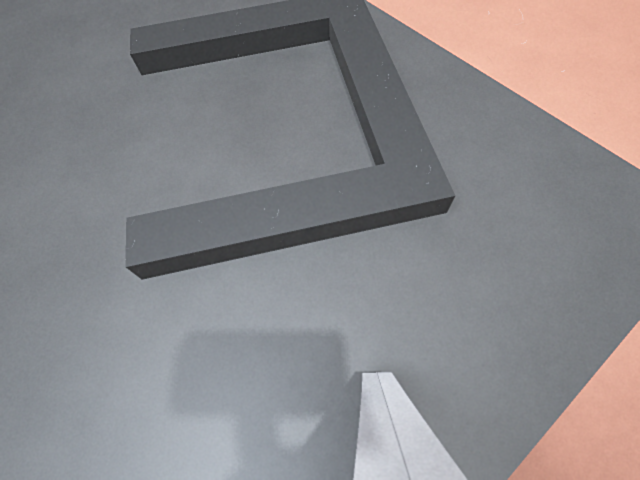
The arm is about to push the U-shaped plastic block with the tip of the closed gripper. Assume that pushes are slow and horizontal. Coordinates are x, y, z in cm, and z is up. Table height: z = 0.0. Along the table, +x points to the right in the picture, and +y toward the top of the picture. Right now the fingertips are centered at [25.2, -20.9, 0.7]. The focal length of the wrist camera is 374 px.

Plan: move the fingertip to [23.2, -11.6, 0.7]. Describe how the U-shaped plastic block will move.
It slides along with almost no turn.
